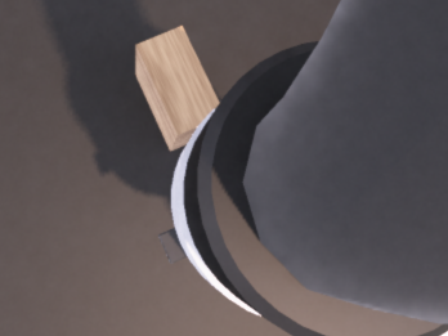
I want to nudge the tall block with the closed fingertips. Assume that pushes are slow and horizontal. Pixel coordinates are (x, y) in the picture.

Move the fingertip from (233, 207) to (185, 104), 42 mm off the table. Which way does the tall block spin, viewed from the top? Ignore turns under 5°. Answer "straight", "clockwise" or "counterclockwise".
straight
